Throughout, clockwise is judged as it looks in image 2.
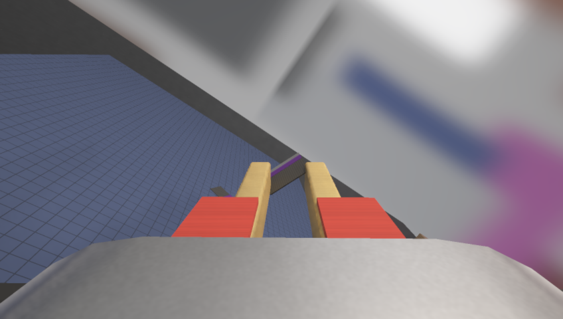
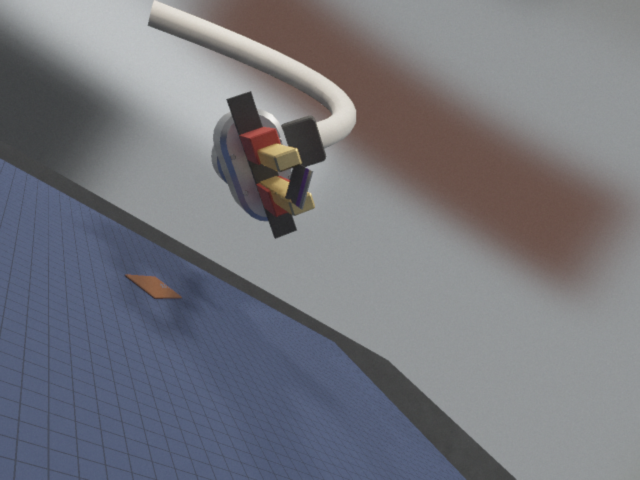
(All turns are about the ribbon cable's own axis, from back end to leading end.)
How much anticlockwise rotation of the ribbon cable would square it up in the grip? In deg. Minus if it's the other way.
31
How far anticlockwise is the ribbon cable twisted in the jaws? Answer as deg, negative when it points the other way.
-31
